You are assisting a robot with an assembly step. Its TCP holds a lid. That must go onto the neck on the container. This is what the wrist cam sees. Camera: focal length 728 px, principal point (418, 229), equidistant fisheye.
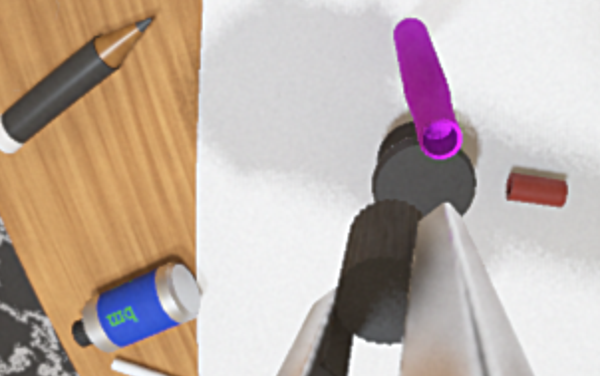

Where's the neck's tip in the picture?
(440, 139)

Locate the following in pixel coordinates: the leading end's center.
(390, 238)

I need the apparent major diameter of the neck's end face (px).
44 px

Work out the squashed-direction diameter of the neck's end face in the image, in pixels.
40 px

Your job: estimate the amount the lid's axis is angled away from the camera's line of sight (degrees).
24 deg

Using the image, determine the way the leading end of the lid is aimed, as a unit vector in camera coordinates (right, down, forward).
[0.00, -0.39, 0.92]

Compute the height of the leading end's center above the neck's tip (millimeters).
43.0 mm

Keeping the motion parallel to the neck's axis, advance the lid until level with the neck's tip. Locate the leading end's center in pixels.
(383, 157)

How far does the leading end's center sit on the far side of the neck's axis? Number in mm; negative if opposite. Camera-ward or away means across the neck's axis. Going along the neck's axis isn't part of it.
2.1

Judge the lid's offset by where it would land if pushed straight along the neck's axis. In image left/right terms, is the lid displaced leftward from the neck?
Yes

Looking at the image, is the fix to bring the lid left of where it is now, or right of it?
The fix is to bring it right.

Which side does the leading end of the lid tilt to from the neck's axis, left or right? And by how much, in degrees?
Right, 3 deg

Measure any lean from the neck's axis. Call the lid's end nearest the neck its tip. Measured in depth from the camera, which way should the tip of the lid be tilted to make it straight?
Toward the camera

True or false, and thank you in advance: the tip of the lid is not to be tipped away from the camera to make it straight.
True
